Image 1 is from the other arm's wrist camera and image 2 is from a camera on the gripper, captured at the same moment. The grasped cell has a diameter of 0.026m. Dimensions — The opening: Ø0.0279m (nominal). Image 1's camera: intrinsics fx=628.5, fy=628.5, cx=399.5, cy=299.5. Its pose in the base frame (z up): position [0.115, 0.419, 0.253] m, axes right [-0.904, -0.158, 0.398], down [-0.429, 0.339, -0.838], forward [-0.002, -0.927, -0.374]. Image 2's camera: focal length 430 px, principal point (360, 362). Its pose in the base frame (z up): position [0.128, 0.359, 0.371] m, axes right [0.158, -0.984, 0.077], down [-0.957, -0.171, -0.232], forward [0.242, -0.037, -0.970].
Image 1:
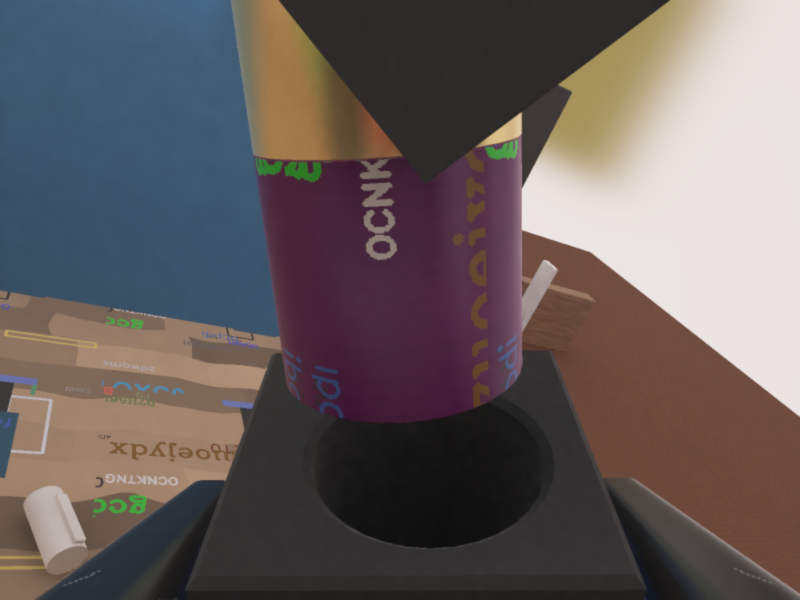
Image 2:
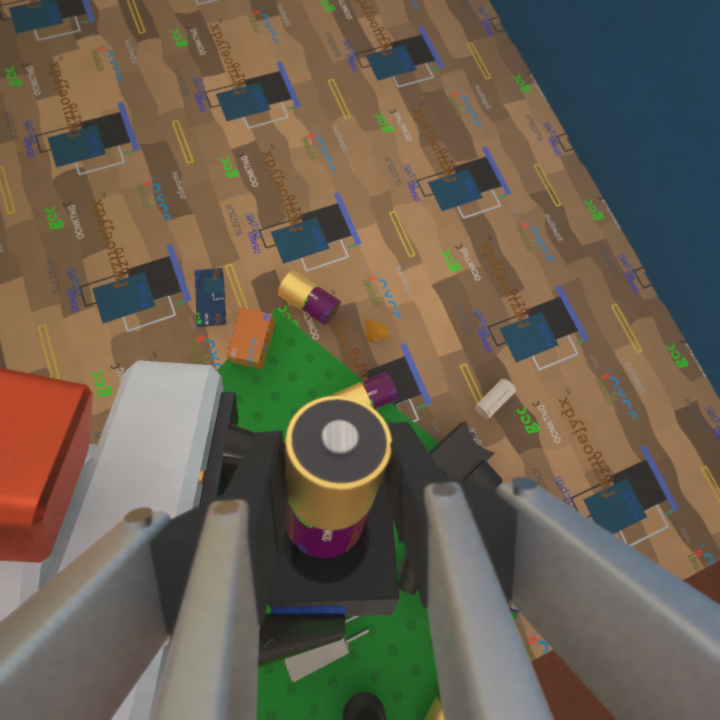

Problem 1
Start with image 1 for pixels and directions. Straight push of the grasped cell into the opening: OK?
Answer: Not yet. Tilt the grasped cell's back end 3.0° right and 6.6° toward the camera, pivoting on its tip. Move the grasped cell 2.7 mm right. Then slide it straight in.
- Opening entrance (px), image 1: (427, 449)
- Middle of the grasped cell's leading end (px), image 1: (403, 364)
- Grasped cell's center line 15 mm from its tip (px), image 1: (393, 233)
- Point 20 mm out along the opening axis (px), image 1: (427, 301)
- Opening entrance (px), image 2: (327, 536)
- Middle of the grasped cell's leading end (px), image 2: (324, 517)
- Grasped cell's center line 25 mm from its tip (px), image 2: (331, 483)
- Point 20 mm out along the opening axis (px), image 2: (324, 517)
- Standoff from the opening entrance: 12.3 mm
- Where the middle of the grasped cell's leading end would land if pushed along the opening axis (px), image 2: (326, 528)
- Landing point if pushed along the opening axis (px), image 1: (405, 451)
